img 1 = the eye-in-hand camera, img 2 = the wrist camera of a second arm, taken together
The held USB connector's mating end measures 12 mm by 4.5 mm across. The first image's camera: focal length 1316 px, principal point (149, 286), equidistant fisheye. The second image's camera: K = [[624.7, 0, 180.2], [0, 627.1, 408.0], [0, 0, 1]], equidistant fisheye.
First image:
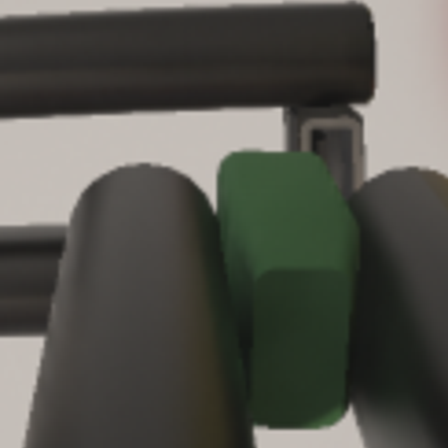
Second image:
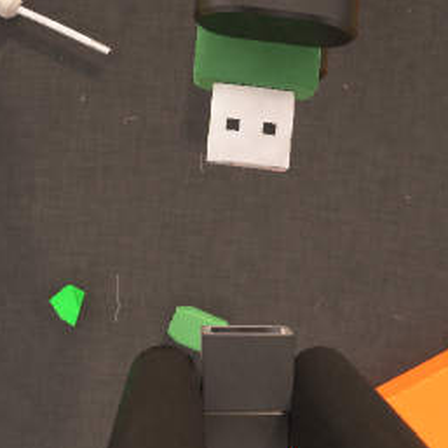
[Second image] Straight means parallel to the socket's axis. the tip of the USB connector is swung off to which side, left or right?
left

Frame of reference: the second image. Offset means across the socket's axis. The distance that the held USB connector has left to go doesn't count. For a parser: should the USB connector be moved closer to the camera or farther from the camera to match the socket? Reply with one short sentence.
It should be moved farther from the camera.

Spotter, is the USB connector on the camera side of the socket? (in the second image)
Yes

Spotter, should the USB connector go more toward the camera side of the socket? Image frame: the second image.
No
